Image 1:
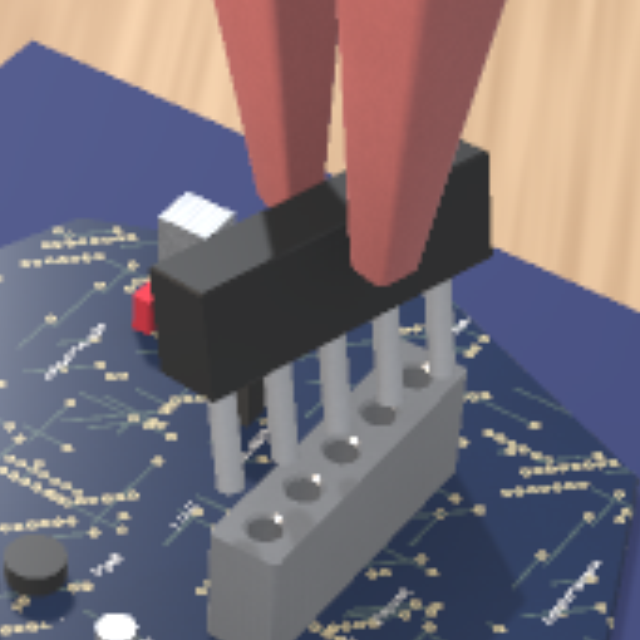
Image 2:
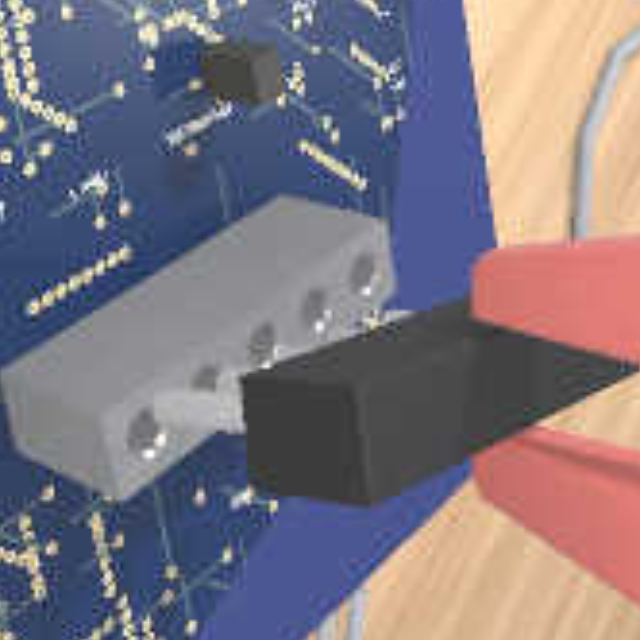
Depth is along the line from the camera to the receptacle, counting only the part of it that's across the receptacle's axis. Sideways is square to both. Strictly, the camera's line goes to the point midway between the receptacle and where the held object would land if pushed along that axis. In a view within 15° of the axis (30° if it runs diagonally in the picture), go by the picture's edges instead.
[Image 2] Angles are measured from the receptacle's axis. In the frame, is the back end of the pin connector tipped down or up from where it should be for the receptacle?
up
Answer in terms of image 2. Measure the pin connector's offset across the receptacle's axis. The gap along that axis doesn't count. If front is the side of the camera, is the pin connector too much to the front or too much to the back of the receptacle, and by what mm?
Too much to the front, 0.8 mm.
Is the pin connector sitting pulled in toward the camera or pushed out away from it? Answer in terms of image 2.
Pulled in toward the camera, 0.8 mm.
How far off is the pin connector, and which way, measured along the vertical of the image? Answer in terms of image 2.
0.7 mm toward the bottom
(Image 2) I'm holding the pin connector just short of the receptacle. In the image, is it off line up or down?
down
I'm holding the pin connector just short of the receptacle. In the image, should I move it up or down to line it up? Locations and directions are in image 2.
up
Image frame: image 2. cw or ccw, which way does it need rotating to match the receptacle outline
ccw
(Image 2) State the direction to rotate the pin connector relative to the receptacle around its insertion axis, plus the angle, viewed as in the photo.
counterclockwise, 16°
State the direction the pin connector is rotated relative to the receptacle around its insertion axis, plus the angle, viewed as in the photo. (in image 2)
clockwise, 16°
